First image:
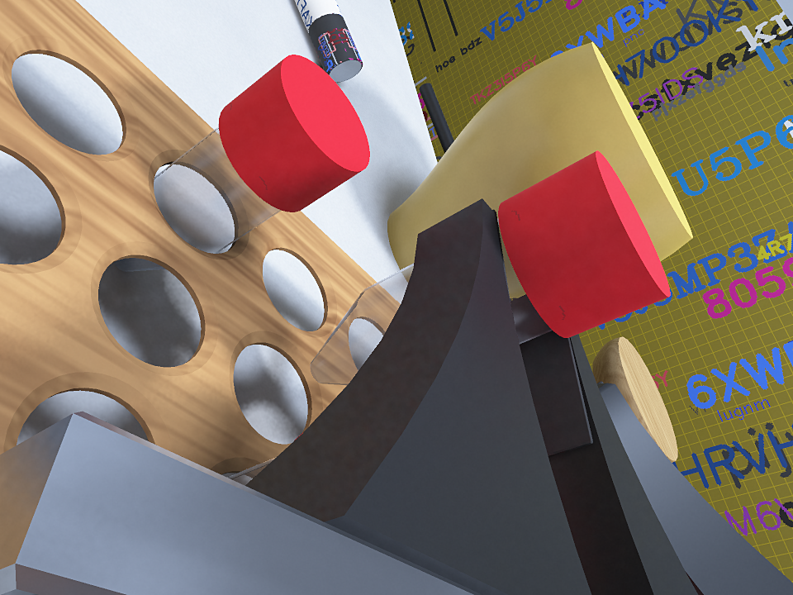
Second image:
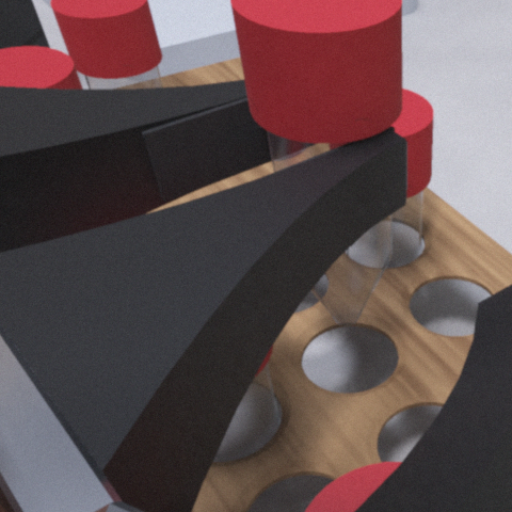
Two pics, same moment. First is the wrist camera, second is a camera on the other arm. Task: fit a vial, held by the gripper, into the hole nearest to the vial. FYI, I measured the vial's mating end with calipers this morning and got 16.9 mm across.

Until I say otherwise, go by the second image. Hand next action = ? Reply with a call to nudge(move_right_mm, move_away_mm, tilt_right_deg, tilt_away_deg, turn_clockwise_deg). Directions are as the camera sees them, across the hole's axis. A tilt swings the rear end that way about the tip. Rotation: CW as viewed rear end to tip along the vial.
nudge(0.1, 0.1, 0, 0, 0)
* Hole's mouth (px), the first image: (279, 389)
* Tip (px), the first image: (319, 371)
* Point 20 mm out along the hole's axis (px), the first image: (370, 346)
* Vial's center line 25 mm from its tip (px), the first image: (445, 311)
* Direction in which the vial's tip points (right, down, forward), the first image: [-0.79, 0.40, 0.46]
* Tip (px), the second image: (346, 317)
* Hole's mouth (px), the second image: (350, 352)
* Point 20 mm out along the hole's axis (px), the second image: (343, 270)
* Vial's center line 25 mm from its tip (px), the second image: (335, 198)
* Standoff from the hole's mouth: 9.2 mm
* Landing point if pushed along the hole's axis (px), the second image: (349, 352)
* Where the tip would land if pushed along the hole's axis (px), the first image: (279, 390)
